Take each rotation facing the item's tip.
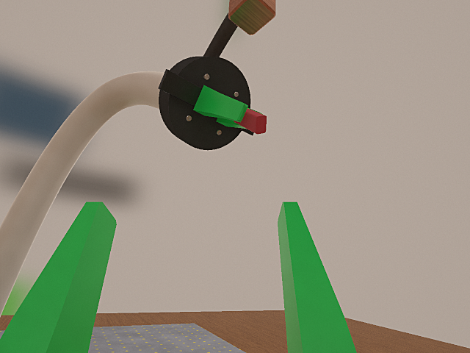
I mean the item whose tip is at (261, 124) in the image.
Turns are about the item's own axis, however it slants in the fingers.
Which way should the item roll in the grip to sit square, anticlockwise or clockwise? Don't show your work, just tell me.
clockwise
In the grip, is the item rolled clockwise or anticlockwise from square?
anticlockwise
